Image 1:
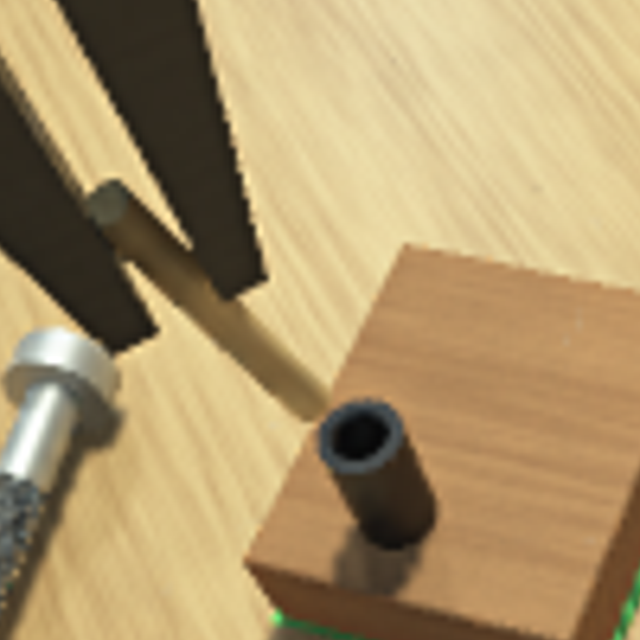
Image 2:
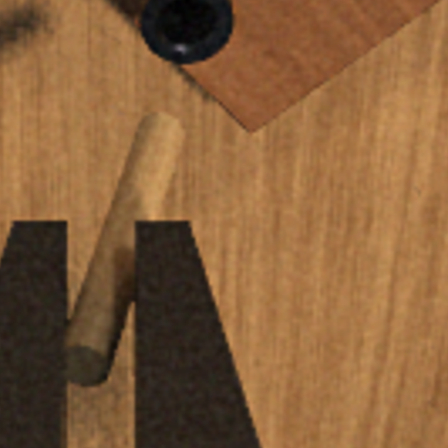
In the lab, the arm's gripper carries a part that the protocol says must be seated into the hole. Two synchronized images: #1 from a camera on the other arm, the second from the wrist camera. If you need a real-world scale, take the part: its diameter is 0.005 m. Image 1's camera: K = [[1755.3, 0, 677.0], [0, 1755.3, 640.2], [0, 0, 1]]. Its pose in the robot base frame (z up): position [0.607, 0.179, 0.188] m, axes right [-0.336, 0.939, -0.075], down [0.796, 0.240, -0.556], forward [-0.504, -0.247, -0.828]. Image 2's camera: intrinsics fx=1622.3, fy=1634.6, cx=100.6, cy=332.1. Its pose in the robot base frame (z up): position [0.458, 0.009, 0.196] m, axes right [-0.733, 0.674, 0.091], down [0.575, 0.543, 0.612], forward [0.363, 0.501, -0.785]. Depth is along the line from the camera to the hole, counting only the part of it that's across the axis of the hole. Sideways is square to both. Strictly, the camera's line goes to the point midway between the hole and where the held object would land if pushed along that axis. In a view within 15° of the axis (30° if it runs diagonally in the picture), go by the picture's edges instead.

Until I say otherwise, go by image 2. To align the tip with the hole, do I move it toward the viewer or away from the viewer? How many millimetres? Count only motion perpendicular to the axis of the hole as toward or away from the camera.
Toward, 4 mm

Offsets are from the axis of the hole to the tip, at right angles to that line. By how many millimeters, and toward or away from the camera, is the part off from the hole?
4 mm away from the camera.

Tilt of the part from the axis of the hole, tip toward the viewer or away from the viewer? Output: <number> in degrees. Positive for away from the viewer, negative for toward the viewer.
2

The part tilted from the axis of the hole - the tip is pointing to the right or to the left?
Right

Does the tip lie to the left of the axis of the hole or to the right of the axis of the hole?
Left

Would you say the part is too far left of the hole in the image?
Yes

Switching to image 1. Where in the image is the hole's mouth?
(359, 435)

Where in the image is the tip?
(310, 401)

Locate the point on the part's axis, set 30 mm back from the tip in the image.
(152, 248)

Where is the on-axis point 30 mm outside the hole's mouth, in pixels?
(277, 271)

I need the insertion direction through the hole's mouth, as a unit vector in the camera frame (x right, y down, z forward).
[0.12, 0.45, 0.88]

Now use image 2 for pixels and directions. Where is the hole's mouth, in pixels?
(186, 24)

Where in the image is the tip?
(160, 132)

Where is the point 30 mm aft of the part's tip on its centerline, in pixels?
(100, 314)

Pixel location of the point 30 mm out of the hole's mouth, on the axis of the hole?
(198, 190)

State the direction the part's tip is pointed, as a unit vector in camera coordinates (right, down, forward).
[0.21, -0.65, 0.73]

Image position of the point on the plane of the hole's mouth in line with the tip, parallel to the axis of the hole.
(157, 56)

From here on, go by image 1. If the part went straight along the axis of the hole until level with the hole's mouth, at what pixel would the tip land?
(348, 473)

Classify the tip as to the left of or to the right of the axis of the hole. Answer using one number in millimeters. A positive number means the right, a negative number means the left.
-3

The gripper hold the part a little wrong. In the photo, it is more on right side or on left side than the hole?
Left side
